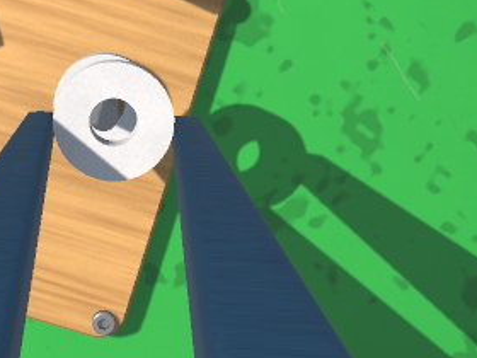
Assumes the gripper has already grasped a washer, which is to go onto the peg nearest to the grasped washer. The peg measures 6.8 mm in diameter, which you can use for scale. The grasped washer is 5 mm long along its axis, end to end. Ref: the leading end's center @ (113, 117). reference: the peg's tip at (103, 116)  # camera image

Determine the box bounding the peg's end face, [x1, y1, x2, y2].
[88, 101, 118, 131]
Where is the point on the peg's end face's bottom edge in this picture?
(103, 131)
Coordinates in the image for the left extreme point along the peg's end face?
(88, 116)
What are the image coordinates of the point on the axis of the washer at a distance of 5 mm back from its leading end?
(113, 122)
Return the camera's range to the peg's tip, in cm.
17.2 cm
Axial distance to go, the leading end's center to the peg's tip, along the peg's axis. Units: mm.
Unclear when looking along the axis: roughly 0 to 13 mm. A side view would settle it.
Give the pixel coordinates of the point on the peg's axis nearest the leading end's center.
(102, 124)
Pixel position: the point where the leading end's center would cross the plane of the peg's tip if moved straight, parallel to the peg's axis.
(113, 109)
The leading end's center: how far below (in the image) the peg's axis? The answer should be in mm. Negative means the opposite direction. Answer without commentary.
-1.6
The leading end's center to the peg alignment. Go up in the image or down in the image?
Down
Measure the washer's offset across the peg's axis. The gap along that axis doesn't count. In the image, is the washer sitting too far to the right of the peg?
Yes
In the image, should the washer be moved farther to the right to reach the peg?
No
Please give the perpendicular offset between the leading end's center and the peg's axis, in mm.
2.8 mm
